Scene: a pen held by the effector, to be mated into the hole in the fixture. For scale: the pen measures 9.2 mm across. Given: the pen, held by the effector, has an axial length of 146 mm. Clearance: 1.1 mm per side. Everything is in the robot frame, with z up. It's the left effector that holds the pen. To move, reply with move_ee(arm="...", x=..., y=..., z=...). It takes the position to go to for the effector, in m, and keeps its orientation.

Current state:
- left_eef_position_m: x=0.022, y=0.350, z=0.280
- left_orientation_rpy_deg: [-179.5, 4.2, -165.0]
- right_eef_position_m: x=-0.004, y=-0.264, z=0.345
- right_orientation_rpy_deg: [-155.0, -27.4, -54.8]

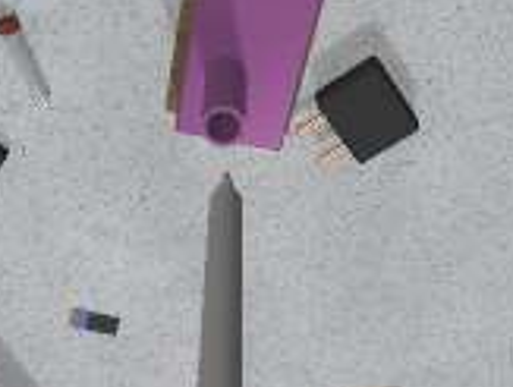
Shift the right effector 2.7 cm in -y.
move_ee(arm="right", x=-0.004, y=-0.291, z=0.345)

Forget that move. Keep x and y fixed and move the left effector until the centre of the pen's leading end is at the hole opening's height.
move_ee(arm="left", x=0.022, y=0.350, z=0.250)
